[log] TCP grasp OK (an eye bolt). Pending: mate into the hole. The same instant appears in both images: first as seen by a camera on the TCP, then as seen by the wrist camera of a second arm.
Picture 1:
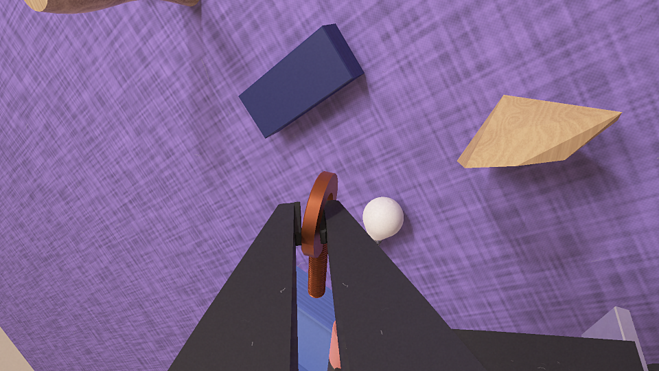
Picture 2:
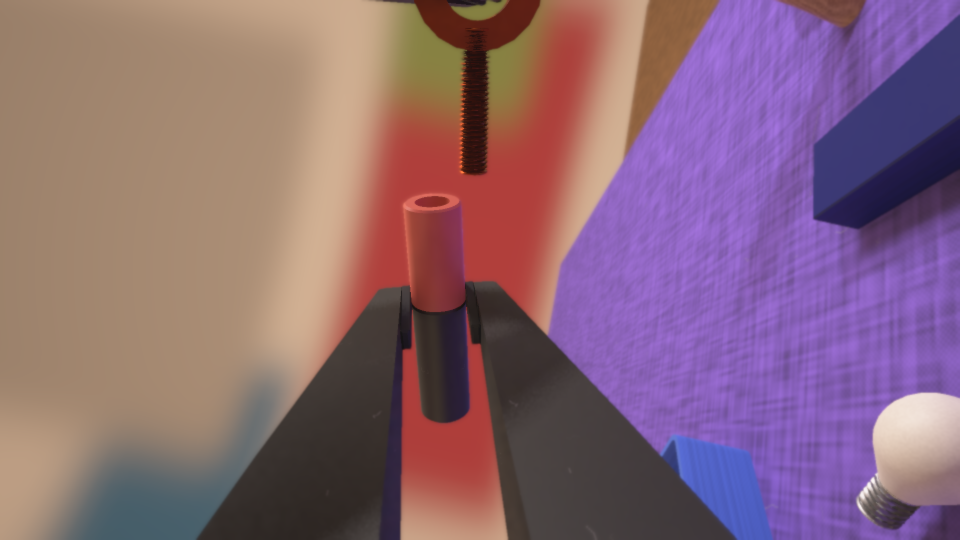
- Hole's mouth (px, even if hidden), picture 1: (349, 328)
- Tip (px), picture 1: (316, 291)
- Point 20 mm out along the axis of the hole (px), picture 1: (356, 293)
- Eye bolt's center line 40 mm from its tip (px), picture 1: (321, 202)
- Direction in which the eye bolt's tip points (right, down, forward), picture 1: [-0.05, 0.78, 0.62]
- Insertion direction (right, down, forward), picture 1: [-0.06, 0.74, 0.67]
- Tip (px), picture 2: (473, 172)
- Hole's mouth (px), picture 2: (432, 201)
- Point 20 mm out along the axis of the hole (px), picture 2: (424, 88)
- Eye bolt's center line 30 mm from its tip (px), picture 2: (476, 13)
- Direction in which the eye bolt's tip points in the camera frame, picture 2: [-0.02, 0.92, 0.40]
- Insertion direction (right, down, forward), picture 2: [0.03, 0.91, 0.42]
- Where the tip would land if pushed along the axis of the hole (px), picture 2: (473, 178)
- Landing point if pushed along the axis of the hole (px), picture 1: (316, 293)

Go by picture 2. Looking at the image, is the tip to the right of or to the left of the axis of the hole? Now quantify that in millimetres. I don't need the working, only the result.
Right, 8 mm

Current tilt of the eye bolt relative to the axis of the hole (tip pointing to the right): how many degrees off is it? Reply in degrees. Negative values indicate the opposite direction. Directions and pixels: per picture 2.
-3

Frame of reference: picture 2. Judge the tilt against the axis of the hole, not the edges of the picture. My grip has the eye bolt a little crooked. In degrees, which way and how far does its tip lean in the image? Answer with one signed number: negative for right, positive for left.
3°

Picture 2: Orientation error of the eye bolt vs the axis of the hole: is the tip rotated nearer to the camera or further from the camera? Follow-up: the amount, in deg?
Nearer, 1°

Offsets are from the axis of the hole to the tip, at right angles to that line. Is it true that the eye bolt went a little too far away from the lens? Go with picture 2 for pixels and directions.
Yes

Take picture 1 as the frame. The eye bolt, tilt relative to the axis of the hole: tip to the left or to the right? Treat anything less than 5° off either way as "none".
none
